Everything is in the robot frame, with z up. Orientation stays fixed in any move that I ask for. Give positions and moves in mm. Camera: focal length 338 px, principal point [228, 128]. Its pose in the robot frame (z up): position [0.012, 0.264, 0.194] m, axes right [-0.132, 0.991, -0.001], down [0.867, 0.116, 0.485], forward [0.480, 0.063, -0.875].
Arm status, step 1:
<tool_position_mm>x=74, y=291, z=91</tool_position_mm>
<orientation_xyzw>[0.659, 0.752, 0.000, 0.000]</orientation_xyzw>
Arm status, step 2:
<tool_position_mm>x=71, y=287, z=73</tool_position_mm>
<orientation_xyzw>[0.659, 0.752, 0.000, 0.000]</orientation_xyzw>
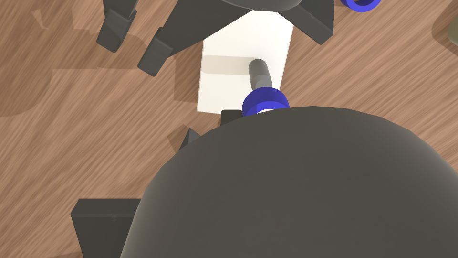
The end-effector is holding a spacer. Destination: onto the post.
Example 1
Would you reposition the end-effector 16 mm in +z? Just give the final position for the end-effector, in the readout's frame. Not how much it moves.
x=71, y=287, z=89
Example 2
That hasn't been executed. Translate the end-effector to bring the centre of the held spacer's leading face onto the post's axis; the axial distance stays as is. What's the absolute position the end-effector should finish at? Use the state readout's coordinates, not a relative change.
x=71, y=288, z=73
